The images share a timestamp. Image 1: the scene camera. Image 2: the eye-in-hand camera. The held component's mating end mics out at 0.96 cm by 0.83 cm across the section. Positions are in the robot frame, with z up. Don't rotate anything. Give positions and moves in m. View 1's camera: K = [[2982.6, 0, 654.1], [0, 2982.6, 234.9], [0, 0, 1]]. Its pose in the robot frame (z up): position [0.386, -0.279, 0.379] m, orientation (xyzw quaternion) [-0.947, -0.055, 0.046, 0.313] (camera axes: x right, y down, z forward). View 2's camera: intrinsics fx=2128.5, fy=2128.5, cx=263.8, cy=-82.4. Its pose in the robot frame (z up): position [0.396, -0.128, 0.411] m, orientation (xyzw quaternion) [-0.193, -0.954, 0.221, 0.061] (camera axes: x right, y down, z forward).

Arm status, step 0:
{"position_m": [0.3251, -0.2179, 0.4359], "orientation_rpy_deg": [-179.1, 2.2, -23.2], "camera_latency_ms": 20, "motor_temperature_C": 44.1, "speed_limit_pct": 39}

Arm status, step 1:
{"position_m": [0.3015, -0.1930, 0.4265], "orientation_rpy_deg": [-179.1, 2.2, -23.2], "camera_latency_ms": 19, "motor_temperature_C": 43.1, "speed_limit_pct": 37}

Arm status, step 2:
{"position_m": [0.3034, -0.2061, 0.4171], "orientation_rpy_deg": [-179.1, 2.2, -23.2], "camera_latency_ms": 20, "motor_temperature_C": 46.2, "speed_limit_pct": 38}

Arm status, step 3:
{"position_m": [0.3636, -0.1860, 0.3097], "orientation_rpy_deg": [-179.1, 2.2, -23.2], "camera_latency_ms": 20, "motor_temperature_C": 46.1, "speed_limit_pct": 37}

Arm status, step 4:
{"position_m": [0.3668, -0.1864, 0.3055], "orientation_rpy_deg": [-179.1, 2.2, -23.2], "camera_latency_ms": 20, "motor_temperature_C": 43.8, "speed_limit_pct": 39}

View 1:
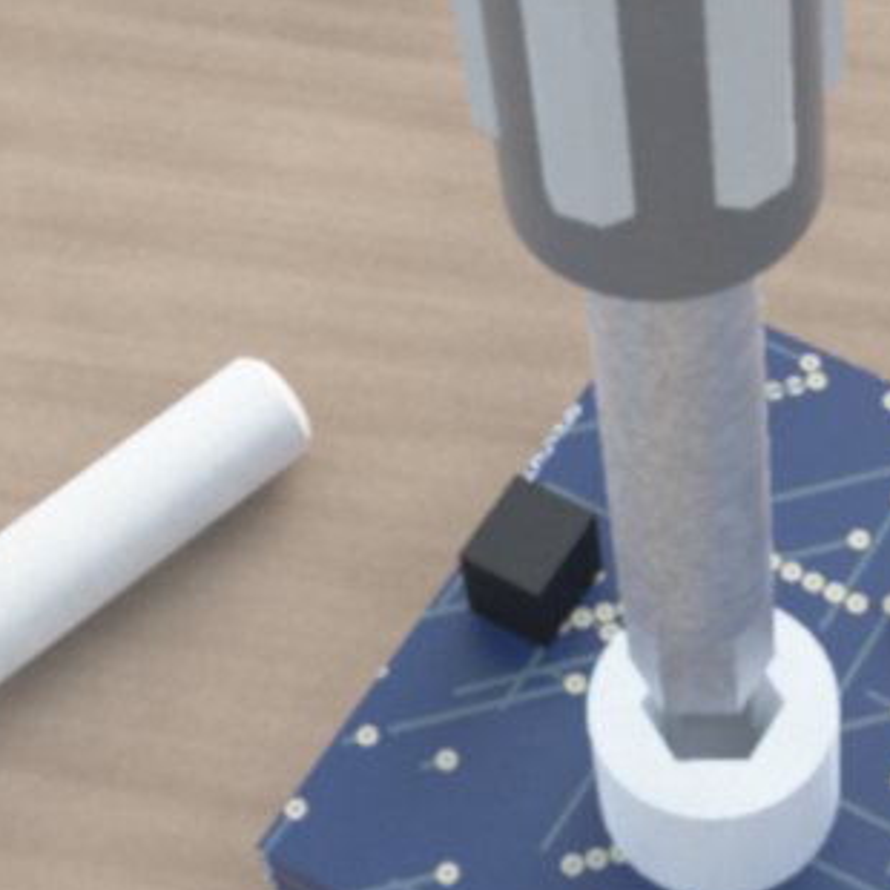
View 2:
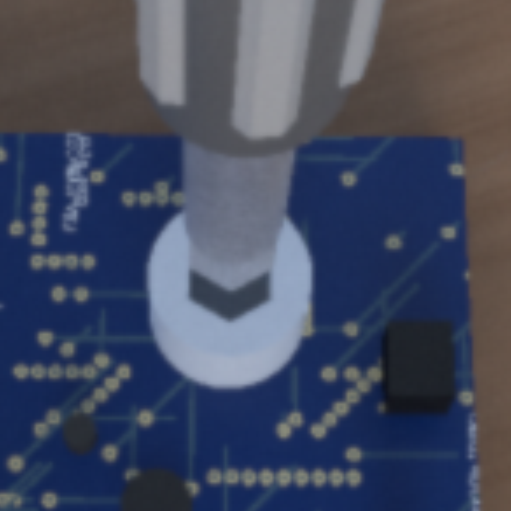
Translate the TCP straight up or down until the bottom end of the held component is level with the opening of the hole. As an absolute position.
[0.3668, -0.1864, 0.2982]
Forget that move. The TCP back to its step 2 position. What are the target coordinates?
[0.3034, -0.2061, 0.4171]
